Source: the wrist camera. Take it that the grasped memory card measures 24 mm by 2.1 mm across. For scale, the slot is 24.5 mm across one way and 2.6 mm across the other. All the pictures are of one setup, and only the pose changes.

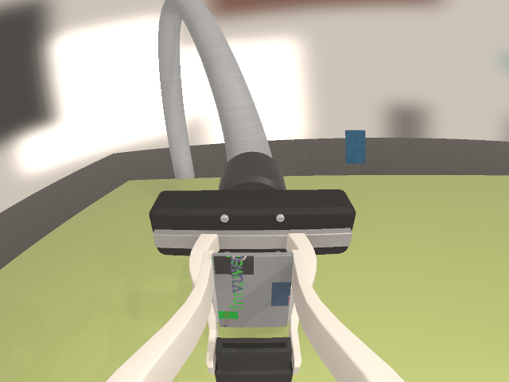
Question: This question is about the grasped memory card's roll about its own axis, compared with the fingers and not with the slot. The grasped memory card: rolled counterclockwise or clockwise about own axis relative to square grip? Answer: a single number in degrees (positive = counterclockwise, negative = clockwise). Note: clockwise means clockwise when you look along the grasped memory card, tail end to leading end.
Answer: 0
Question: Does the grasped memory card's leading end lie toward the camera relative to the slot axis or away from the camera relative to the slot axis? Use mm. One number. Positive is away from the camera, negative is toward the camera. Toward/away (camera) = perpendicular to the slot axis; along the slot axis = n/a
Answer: 0.0
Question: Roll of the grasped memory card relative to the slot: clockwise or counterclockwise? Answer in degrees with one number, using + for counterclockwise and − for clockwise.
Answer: 0
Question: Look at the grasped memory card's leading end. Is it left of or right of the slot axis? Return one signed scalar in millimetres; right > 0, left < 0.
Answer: 0.0
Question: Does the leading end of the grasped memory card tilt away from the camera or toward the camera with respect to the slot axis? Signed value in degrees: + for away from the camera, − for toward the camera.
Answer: 0
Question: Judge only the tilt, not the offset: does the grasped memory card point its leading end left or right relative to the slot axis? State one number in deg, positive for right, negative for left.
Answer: 0
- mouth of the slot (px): (253, 344)

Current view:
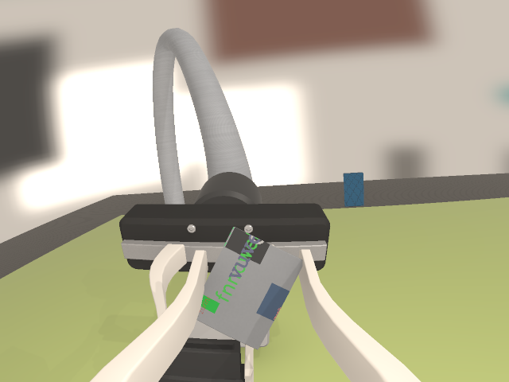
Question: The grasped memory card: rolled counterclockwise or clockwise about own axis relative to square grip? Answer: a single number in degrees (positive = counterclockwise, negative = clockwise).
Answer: -3
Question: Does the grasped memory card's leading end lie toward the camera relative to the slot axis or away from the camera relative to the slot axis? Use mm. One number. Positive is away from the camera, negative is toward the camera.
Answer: -5.0
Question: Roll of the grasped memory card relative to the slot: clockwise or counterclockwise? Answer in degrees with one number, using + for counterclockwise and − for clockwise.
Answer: -8
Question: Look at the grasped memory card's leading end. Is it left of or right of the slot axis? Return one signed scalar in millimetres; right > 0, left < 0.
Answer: 9.2
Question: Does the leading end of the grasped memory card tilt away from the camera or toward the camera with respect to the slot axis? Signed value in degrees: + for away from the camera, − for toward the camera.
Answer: -14
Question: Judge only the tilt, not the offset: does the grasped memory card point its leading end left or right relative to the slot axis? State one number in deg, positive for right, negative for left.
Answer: -30
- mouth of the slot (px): (197, 344)

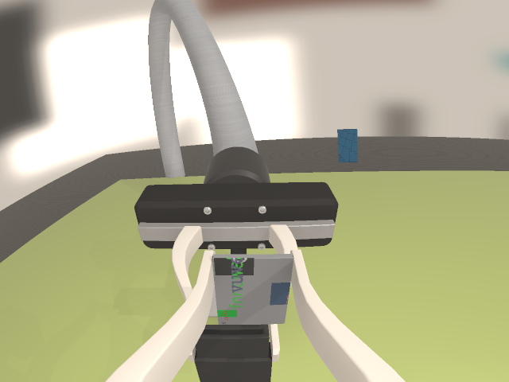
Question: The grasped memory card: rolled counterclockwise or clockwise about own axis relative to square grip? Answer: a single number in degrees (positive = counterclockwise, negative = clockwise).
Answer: 2
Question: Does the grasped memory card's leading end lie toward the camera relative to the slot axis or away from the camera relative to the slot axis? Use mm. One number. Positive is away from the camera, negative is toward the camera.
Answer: -3.0
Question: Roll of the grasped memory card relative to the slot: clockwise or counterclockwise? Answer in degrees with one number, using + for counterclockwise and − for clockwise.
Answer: 0
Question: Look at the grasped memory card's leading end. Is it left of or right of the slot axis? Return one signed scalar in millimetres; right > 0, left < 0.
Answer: 7.9
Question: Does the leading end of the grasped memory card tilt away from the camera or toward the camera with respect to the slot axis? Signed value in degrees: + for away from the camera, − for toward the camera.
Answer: 4
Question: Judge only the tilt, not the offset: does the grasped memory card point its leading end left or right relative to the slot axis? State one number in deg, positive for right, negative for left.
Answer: -1
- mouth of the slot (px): (231, 331)

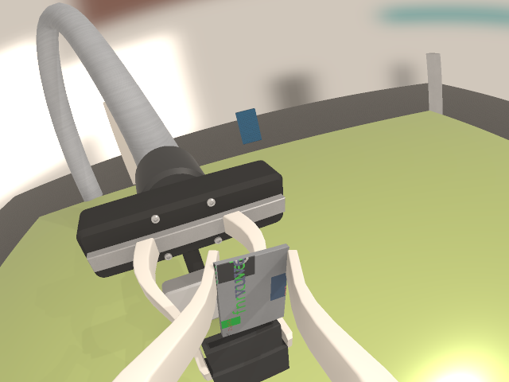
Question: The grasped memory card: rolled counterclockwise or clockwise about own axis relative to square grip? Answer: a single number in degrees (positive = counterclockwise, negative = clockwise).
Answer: 24
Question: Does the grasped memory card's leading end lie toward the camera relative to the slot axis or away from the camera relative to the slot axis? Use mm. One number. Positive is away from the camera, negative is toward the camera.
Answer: 0.8
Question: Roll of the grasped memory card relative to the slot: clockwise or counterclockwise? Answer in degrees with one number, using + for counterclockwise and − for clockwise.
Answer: 1
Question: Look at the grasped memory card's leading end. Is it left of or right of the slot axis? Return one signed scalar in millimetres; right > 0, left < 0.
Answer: 5.3
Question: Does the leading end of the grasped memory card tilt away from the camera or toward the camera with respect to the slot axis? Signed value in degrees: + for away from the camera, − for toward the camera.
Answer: -2
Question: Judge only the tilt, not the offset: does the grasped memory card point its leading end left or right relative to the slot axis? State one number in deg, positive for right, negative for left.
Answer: -7
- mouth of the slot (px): (240, 332)

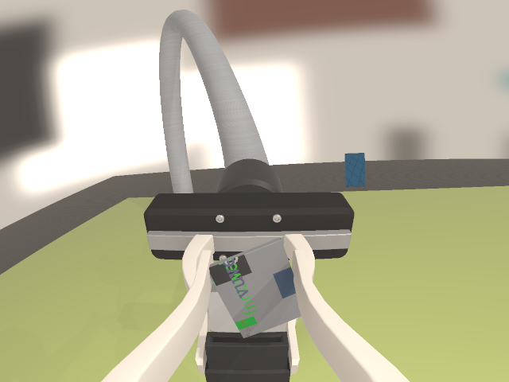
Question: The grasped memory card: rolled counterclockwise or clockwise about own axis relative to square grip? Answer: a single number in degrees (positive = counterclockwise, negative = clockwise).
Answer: 9
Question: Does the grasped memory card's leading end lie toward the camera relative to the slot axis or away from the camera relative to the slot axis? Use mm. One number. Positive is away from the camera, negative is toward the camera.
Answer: 2.4
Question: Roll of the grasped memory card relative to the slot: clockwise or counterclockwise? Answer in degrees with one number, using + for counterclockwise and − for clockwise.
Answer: 9
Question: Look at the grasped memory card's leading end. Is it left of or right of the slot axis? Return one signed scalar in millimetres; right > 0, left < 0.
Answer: 9.9
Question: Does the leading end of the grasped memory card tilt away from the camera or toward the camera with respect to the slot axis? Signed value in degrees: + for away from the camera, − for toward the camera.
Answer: 2
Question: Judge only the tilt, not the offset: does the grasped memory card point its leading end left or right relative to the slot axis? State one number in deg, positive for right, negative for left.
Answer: 19
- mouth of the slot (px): (246, 338)

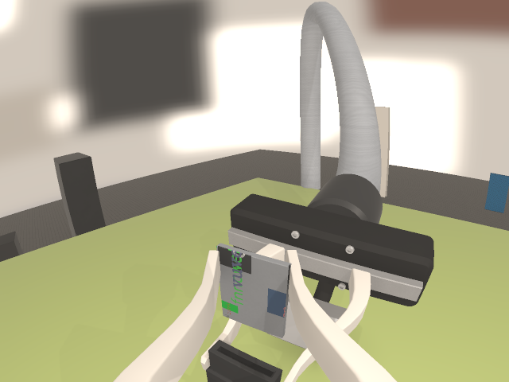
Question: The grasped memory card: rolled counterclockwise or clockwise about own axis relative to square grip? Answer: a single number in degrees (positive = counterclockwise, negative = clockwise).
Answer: -28
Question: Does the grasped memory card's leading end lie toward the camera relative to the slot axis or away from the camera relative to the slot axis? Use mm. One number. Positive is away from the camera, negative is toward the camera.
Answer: 4.7
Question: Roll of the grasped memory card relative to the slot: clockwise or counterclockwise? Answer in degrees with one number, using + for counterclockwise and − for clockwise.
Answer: 3
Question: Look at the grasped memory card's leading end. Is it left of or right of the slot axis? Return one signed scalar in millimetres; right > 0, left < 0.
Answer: 2.7
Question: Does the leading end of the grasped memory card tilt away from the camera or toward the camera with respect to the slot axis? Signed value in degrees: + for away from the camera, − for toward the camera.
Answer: 2
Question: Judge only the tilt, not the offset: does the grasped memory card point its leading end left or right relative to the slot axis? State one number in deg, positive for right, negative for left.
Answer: 2
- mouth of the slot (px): (244, 360)
